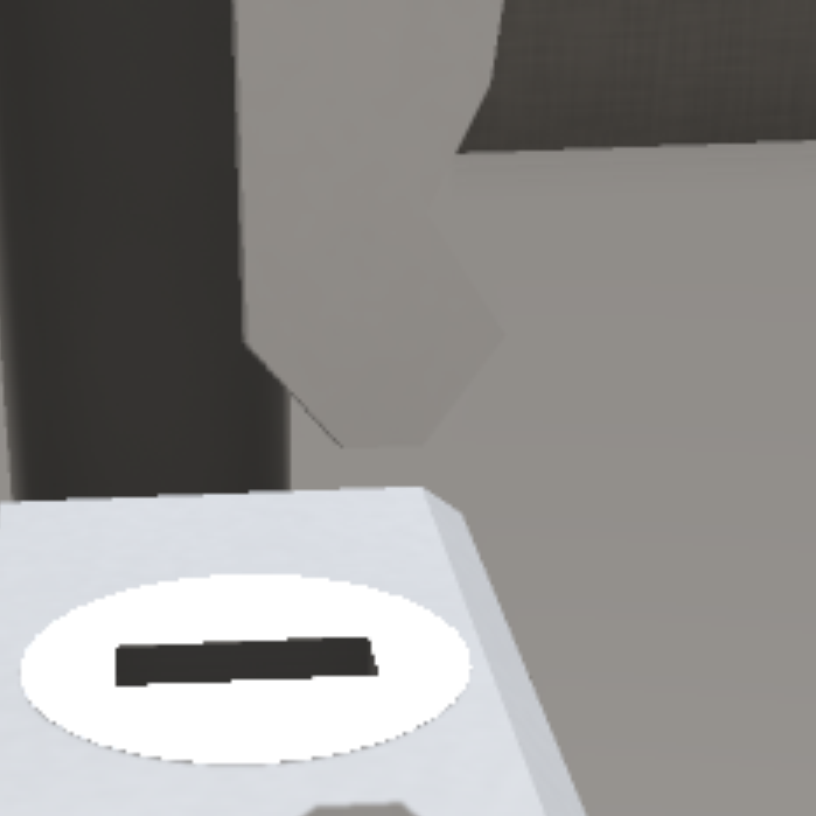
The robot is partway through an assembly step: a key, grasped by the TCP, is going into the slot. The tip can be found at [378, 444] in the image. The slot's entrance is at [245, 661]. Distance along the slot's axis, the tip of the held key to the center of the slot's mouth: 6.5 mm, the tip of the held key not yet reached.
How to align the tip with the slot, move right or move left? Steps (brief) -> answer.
Tip at [378, 444], slot at [245, 661]
Gap along the axis ≈ 6.5 mm
Pushed straight in, it lands at [376, 649]
Its miss has a component of 131.0 px right
Scale that way ≈ 32.92 px/mm
Offset = 131.0 / 32.92 = 4.0 mm
Final answer: Left
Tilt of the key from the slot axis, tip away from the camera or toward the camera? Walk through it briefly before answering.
If it were straight, the key would be seen about 71° from end-on
It's seen about 87° from end-on
Its rear end leans 87 - 71 = 16° away from the camera, so its tip points toward the camera
Final answer: Toward
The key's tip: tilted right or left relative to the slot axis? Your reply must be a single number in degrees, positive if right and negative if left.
1
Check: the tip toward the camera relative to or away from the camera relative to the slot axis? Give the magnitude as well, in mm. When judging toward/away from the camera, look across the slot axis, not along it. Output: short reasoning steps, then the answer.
Tip at [378, 444], slot at [245, 661]
Gap along the axis ≈ 6.5 mm
Pushed straight in, it lands at [376, 649]
Its miss has a component of 11.0 px away from the camera
Scale that way ≈ 13.62 px/mm
Offset = 11.0 / 13.62 = 0.8 mm
Final answer: 0.8 mm away
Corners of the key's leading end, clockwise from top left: [335, 443], [411, 440], [422, 445], [343, 448]
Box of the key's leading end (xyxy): [335, 440, 422, 448]
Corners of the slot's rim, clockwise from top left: [114, 646], [369, 636], [380, 677], [115, 688]
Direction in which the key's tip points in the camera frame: [0.03, 0.97, 0.24]
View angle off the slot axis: 66 degrees
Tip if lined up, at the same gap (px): [240, 455]
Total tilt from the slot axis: 15 degrees
